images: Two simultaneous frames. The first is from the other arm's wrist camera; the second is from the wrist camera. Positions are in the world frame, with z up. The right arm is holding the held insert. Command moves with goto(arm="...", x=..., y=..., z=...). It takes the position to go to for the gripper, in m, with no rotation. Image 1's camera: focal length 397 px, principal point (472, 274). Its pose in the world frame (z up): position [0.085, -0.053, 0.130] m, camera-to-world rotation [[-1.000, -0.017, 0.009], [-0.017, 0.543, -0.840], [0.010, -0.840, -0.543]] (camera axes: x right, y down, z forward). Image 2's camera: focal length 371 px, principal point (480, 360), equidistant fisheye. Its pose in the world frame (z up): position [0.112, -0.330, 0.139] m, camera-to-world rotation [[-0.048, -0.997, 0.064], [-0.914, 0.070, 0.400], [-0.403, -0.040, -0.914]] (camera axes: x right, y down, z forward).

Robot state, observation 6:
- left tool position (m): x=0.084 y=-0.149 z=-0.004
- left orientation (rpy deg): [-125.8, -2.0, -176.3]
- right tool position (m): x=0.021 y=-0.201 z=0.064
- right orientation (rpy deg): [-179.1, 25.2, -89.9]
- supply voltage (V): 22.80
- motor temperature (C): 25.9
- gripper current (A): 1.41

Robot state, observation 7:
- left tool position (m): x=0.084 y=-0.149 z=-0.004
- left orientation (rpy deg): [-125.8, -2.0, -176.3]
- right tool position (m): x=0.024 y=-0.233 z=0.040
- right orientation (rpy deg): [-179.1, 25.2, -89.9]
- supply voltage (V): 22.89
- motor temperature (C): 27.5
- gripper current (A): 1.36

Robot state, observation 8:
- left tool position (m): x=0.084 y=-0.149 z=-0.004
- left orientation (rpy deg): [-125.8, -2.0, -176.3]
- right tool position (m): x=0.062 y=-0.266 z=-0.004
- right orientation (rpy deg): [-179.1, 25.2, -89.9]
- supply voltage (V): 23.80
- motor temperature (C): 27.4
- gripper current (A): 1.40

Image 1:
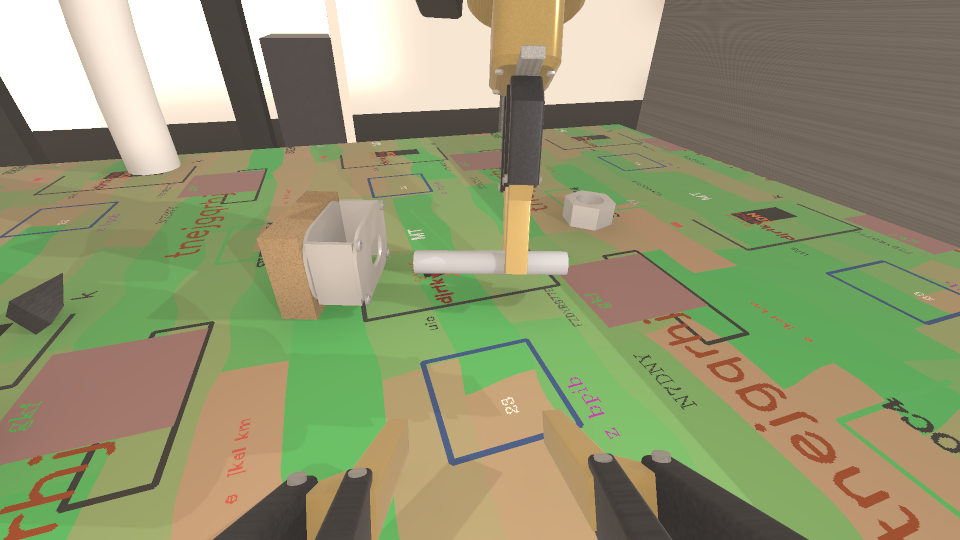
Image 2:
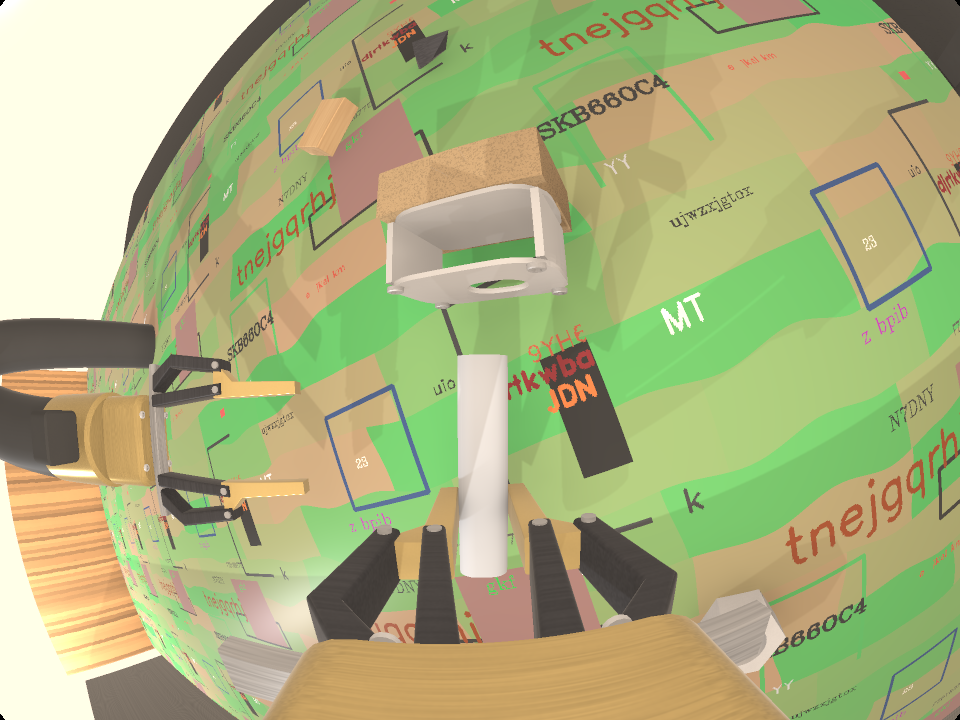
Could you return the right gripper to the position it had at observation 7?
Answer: goto(arm="right", x=0.024, y=-0.233, z=0.040)

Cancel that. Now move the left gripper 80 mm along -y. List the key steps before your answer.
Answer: Now at x=0.084 y=-0.149 z=-0.004
Move by x=0.000 y=-0.080 z=0.000
x: 0.084 + 0.000 = 0.084
y: -0.149 - 0.080 = -0.229
z: -0.004 + 0.000 = -0.004
So: goto(arm="left", x=0.084, y=-0.229, z=-0.004)
